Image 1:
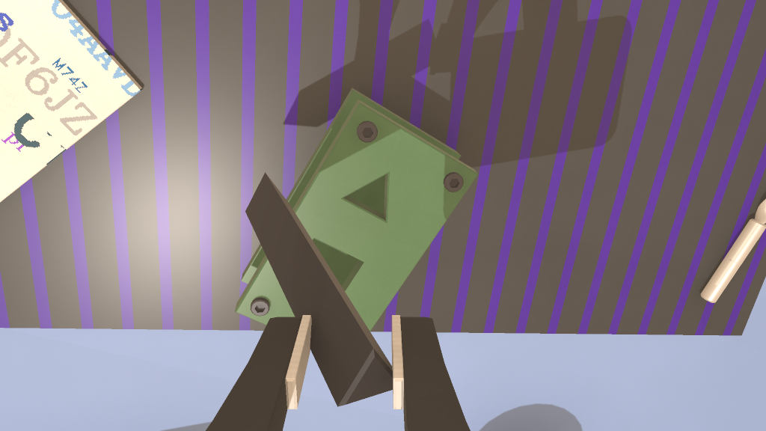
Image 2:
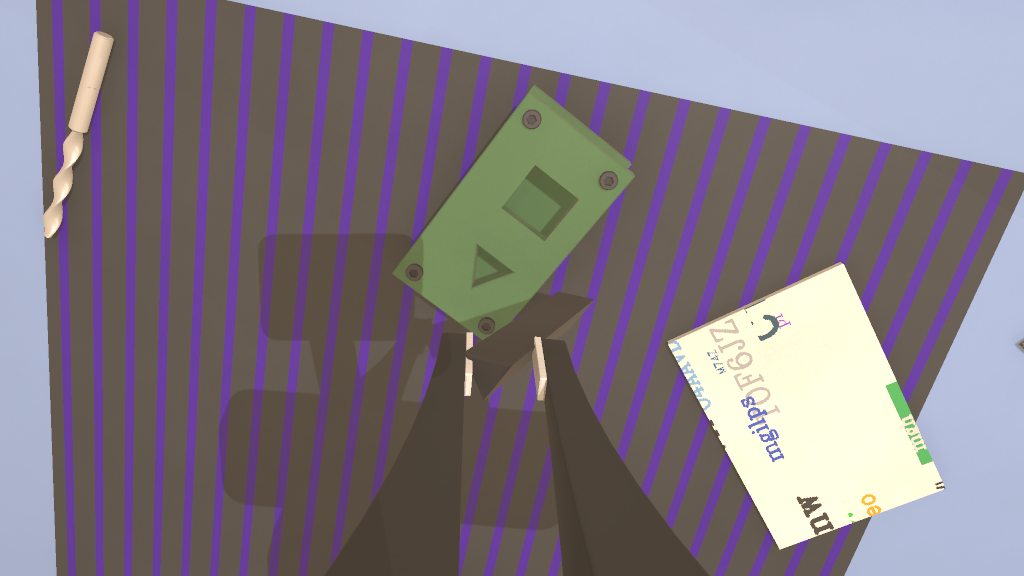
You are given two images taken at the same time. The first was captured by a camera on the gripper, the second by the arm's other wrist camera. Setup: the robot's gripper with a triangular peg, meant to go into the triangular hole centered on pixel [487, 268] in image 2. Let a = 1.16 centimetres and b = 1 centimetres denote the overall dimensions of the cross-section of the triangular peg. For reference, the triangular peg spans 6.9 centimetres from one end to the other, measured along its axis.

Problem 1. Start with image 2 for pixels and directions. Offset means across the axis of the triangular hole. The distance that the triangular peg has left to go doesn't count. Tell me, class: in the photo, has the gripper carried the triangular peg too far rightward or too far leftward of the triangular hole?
It has carried it too far rightward.
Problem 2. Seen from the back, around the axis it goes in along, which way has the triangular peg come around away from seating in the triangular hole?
Counterclockwise
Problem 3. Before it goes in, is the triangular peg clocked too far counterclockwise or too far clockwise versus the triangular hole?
counterclockwise
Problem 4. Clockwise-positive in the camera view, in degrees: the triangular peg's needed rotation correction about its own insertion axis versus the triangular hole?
32°
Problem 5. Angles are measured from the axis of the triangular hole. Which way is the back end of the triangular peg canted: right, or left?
It's canted left.
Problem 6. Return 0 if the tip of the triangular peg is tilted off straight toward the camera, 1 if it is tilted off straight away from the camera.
1
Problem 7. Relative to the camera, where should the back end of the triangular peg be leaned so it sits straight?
Away from the camera
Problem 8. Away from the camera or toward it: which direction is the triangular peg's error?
Away from the camera.
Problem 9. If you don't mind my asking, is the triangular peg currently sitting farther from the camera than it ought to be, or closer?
farther
